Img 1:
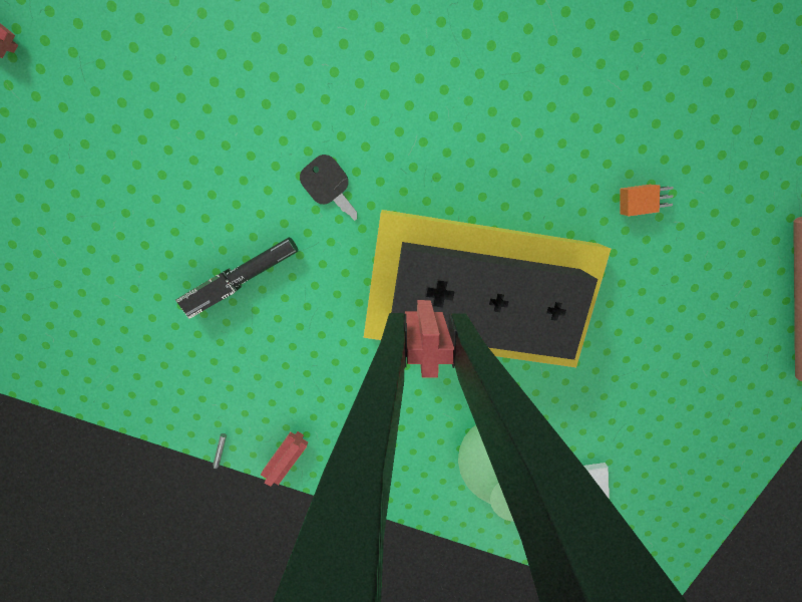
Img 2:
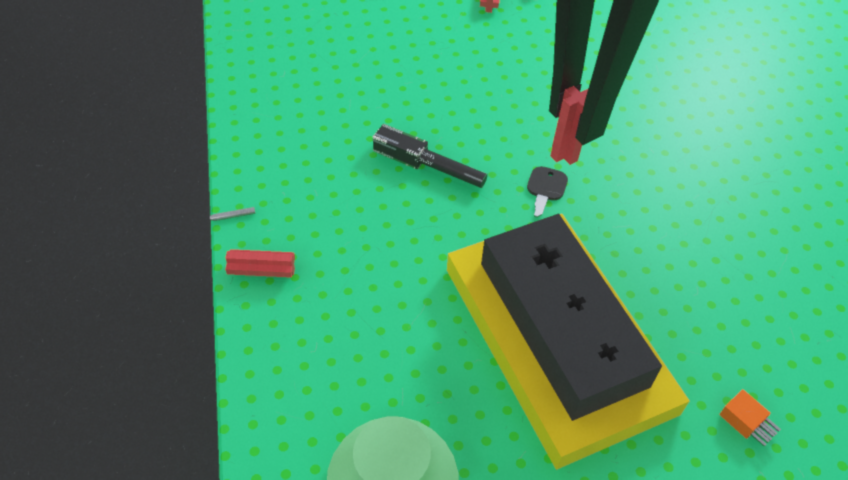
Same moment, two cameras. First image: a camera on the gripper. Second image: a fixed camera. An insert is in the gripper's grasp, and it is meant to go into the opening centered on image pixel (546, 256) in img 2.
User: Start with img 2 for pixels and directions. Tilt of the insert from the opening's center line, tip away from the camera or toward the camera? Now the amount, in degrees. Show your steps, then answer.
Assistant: If it were straight, the insert would be seen about 44° from end-on
It's seen about 44° from end-on
Its back end leans 44 - 44 = 0°
=> 0°
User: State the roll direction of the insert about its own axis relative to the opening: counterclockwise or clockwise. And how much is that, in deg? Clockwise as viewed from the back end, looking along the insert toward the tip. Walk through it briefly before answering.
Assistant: Across its tip, its midline runs from [555, 145] to [573, 163]
Matched to the opening, that would run from [557, 144] to [571, 164]
So it's rolled about 8° counterclockwise
=> Counterclockwise, 8°
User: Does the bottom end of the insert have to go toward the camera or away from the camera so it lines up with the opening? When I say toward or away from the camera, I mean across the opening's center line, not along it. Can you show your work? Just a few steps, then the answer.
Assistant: Img 2: tip at [564, 154], opening at [546, 256]
Img 1: tip at [423, 317], opening at [440, 294]
Let g be the gap along the axis, d the offset away from img 2's camera, and s the offset to the right in img 2
s ≈ -3.2 mm
In img 2 it looks 54.5 mm out along the axis: 0.59 g + 0.8 d = 54.5
In img 1 it looks 7.1 mm out along the axis: 0.29 g - 0.87 d - 0.39 s = 7.1
Solving: g = 69.9 mm, d = 16.6 mm
=> Toward
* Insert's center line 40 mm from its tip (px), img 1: [430, 355]
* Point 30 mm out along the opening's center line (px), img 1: [445, 311]
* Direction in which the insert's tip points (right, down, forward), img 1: [-0.01, -0.27, 0.96]
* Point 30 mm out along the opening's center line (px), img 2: [554, 225]
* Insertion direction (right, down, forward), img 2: [-0.02, 0.59, 0.80]
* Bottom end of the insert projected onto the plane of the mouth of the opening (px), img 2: [546, 233]
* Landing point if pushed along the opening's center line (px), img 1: [417, 277]
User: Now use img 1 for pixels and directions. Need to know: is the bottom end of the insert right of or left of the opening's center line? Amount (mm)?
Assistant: Left, 10.6 mm
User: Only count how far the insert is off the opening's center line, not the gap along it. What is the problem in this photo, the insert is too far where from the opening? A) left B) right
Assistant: A
